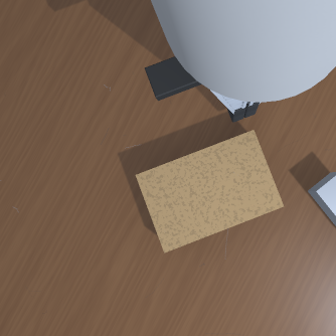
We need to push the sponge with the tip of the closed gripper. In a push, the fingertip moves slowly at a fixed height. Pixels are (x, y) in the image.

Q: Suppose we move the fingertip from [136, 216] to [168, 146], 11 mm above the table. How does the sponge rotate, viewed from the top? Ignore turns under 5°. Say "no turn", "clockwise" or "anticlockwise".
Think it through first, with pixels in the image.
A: In the image, it goes mostly up.
The center of mass is at [210, 190].
The push's line passes left of the center of mass.
Pushing up, left of the center of mass, turns it clockwise.
Answer: clockwise
